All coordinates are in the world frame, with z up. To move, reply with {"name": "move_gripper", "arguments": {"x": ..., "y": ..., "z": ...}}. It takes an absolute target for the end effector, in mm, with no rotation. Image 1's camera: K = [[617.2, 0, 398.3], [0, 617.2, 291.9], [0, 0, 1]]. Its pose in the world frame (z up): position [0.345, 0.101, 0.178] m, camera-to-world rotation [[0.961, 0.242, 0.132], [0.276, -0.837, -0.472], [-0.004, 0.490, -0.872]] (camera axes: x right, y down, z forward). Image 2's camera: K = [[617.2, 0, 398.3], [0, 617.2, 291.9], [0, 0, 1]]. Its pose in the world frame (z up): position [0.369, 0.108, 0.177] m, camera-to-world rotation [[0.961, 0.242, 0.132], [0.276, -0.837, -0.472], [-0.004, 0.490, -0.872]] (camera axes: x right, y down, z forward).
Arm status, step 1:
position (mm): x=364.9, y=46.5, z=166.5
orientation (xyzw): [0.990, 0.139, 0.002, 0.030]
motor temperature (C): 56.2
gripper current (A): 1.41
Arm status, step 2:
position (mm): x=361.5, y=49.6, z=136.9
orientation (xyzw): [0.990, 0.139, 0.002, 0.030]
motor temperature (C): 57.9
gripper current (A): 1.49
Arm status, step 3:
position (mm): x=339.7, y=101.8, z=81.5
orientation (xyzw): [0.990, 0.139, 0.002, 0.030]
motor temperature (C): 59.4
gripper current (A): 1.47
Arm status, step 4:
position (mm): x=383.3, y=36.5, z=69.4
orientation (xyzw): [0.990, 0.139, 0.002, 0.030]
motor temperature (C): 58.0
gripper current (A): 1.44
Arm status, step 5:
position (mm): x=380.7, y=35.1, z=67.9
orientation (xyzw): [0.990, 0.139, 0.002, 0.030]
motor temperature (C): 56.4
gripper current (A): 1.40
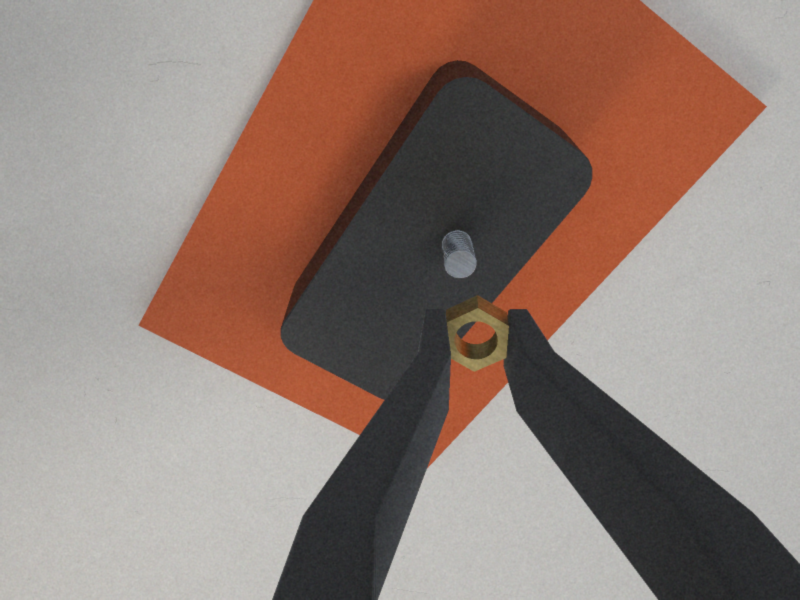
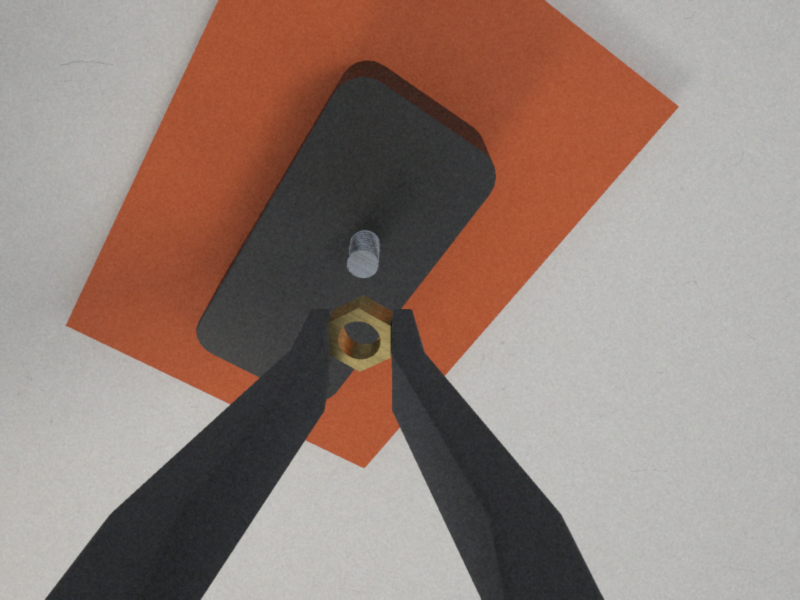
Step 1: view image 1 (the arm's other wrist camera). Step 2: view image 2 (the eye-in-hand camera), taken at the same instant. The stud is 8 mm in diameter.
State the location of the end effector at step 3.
x=339.7, y=101.8, z=81.5

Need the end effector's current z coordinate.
67.9 mm

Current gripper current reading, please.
1.40 A

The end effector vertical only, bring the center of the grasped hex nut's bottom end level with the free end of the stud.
{"name": "move_gripper", "arguments": {"x": 380.7, "y": 35.1, "z": 45.3}}

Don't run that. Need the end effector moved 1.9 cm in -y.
{"name": "move_gripper", "arguments": {"x": 380.7, "y": 16.1, "z": 67.9}}
